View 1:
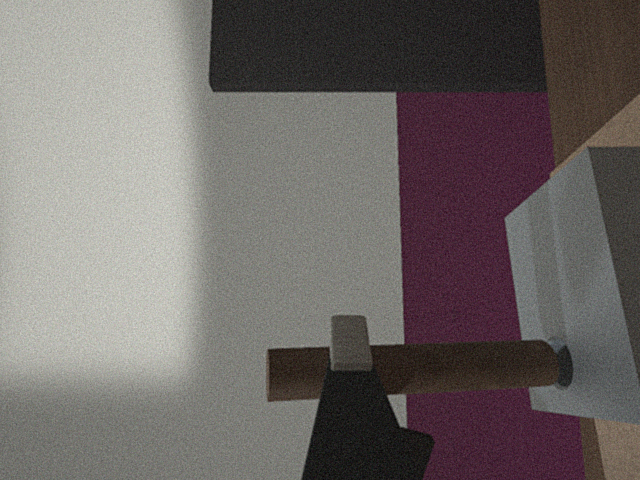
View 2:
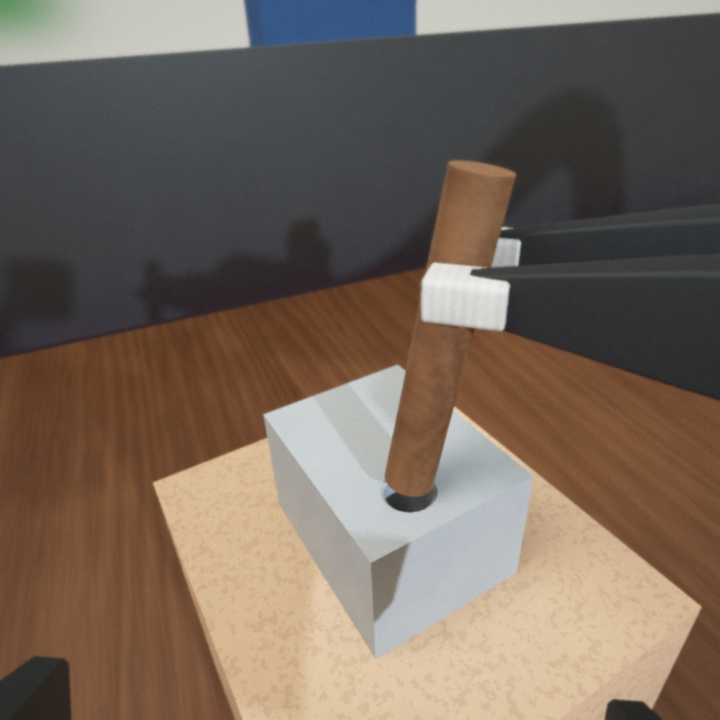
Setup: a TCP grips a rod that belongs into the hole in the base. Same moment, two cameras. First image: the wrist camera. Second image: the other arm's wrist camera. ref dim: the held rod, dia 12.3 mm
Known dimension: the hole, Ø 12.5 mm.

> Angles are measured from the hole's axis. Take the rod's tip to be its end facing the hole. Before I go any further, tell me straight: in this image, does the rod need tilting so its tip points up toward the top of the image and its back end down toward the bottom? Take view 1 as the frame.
No
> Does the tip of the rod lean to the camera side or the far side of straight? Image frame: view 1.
It leans to the far side, by 10°.
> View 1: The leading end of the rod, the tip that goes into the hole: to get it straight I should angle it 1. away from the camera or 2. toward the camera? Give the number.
2
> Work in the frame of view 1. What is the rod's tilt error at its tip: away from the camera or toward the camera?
The tip is off by 10° away from the camera.
